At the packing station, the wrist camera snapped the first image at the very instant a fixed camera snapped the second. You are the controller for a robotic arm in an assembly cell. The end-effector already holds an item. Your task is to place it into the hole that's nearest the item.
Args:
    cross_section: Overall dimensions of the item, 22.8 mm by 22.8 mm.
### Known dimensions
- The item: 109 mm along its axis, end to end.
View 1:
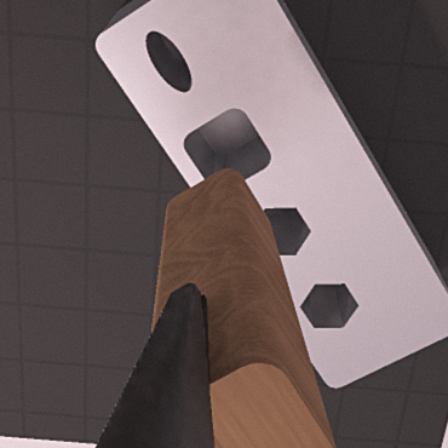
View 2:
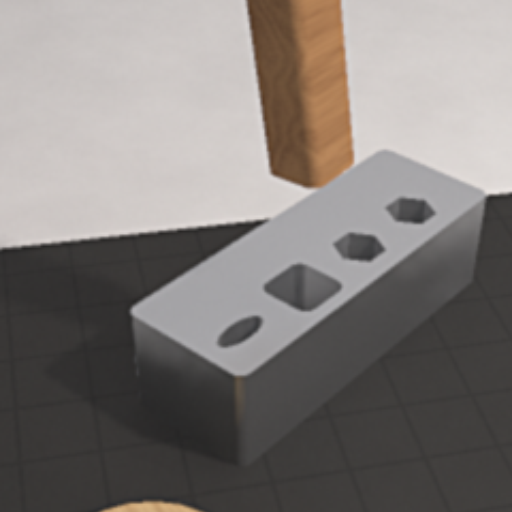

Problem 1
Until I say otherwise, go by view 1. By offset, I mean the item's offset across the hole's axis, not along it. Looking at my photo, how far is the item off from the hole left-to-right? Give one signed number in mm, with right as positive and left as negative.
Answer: -2 mm

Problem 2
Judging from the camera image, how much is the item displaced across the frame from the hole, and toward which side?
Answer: 2 mm toward the left

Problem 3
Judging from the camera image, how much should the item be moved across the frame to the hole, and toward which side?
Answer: 2 mm toward the right

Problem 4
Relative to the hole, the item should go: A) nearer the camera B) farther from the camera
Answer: A

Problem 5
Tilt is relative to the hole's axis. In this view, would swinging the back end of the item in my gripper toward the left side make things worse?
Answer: No

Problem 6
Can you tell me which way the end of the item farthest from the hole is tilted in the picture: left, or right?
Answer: Right

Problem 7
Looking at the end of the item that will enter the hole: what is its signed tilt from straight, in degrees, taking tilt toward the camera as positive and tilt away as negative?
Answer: -7.2°

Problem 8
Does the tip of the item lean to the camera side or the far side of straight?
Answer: It leans to the far side, by 7.2°.

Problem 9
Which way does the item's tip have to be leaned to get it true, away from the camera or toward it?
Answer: Toward
